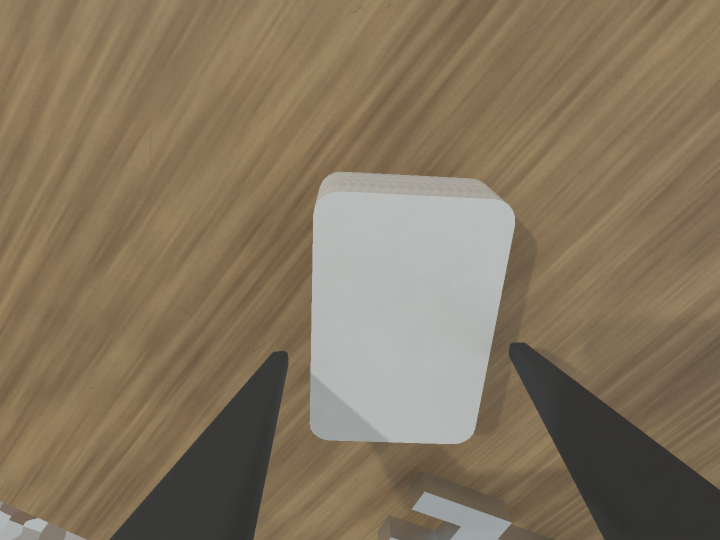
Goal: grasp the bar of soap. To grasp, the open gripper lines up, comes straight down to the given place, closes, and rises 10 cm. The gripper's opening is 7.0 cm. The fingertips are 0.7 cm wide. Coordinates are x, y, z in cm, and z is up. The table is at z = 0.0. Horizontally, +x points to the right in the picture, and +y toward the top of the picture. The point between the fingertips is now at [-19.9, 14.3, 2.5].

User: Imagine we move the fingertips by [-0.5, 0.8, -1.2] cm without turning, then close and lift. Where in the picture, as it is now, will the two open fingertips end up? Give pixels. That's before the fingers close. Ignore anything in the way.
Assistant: [275, 318] and [484, 310]

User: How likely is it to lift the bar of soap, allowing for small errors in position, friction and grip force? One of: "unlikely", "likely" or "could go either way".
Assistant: unlikely
